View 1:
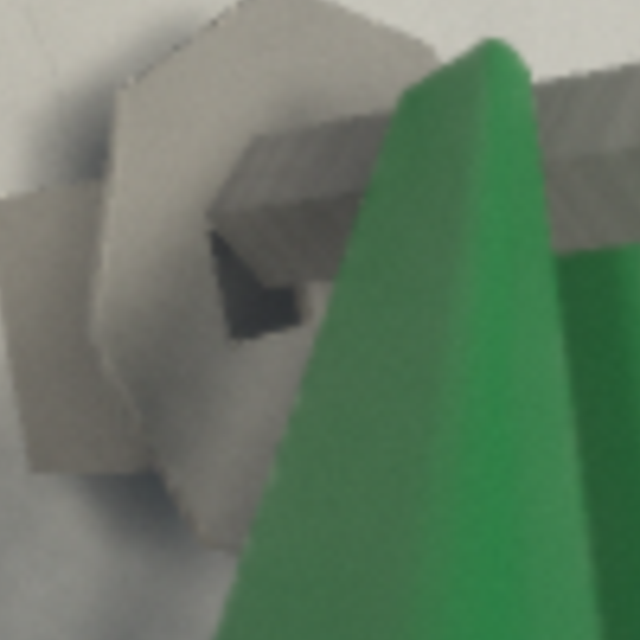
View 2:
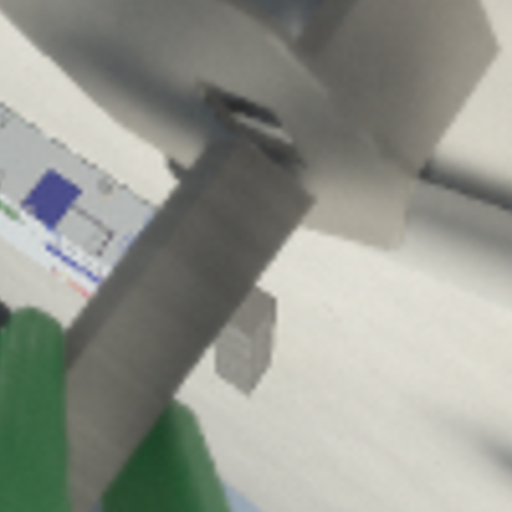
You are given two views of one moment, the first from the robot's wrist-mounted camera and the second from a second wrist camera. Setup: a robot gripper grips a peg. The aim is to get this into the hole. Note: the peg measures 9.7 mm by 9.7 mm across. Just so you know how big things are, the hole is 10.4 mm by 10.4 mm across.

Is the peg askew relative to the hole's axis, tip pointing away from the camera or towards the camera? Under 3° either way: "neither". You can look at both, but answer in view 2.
neither
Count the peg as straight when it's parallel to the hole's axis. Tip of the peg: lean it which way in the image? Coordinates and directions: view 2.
Left
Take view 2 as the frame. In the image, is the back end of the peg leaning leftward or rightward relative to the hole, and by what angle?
Leftward, 2°
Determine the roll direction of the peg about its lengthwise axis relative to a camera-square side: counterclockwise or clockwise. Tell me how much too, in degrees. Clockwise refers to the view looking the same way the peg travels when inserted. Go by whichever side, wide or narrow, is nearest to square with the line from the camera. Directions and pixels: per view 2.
17° clockwise
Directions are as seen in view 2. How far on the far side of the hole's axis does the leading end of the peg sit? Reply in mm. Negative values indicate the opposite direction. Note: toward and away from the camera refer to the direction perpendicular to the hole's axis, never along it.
5
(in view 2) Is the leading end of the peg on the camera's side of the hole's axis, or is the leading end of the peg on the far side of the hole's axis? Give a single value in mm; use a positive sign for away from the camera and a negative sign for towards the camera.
5
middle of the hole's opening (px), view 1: (262, 278)
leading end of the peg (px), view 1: (260, 212)
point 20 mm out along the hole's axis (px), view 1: (424, 258)
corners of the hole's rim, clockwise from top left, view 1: (209, 231), (292, 212), (313, 322), (230, 346)
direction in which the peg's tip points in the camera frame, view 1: [-0.79, 0.15, 0.59]
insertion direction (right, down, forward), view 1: [-0.77, 0.14, 0.62]
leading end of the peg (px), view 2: (262, 169)
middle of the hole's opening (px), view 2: (248, 121)
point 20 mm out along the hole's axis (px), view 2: (132, 284)
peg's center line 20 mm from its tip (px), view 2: (144, 326)
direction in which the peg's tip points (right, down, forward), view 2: [0.61, -0.76, 0.22]
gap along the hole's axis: 2 mm
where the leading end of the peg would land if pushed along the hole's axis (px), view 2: (272, 154)
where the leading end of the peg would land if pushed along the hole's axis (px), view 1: (246, 214)
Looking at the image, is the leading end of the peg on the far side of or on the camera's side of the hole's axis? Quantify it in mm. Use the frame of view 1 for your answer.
1 mm to the camera's side
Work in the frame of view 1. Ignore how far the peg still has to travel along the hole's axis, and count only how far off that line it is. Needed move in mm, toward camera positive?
-1 mm
